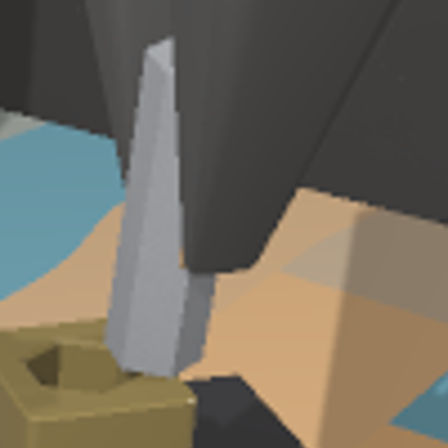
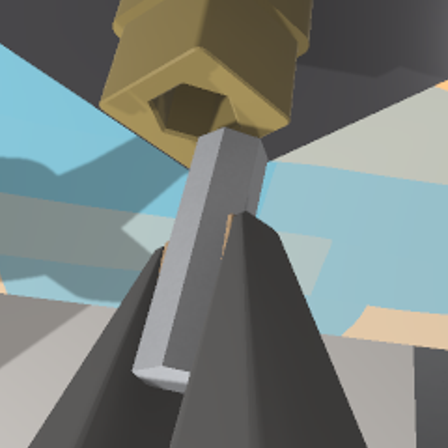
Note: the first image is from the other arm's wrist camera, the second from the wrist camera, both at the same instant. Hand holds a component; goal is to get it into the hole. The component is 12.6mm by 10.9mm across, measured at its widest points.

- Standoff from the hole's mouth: 0.9 mm
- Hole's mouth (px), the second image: (195, 115)
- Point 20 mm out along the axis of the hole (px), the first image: (92, 218)
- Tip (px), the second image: (233, 148)
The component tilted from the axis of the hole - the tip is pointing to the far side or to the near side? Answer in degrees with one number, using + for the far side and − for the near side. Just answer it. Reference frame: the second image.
-5
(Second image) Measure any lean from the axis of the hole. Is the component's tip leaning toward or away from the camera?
It's leaning toward the camera.
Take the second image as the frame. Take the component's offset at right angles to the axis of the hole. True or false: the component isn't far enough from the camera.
False
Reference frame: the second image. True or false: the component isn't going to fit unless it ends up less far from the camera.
True
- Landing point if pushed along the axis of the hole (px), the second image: (234, 144)
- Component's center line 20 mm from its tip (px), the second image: (208, 251)
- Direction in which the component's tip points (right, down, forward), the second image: [0.09, -0.80, 0.59]
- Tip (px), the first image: (152, 350)
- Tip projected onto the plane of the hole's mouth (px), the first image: (152, 356)
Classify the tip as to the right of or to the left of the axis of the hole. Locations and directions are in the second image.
Right
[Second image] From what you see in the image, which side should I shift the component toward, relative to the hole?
The left
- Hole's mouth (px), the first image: (81, 364)
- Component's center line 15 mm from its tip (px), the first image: (169, 248)
